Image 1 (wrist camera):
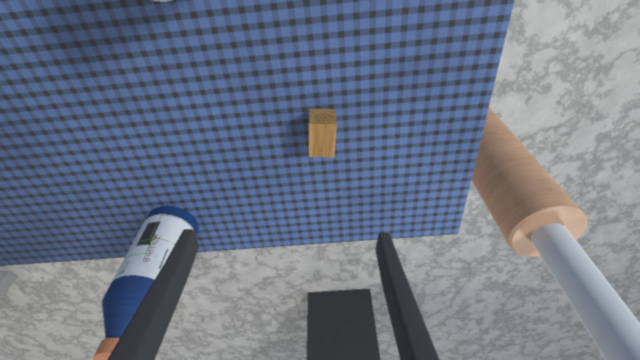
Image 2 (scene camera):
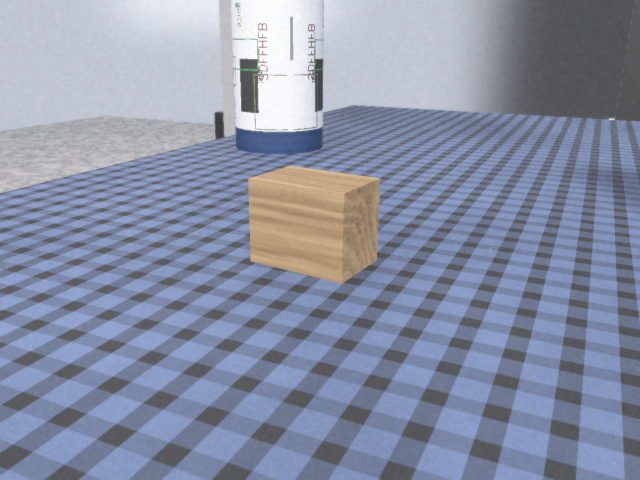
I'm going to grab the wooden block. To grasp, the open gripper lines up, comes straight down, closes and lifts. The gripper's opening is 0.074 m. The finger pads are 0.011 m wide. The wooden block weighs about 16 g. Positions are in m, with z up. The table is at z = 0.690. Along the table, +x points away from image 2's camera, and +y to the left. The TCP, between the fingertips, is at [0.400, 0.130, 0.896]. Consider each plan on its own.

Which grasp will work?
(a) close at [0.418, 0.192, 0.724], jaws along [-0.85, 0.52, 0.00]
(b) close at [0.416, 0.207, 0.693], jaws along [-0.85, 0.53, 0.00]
(b)

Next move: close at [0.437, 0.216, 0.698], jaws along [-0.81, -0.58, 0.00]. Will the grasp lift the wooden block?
No

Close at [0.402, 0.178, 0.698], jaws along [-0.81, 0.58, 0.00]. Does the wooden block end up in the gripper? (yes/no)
yes

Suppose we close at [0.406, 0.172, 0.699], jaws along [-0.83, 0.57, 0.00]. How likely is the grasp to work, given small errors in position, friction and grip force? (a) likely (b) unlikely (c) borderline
b

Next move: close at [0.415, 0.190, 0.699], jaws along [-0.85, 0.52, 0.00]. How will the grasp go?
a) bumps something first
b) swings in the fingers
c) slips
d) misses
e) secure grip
e

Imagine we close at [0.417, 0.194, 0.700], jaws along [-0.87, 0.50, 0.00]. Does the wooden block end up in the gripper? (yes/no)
yes

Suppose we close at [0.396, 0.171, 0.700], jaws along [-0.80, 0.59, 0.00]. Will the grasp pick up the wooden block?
No
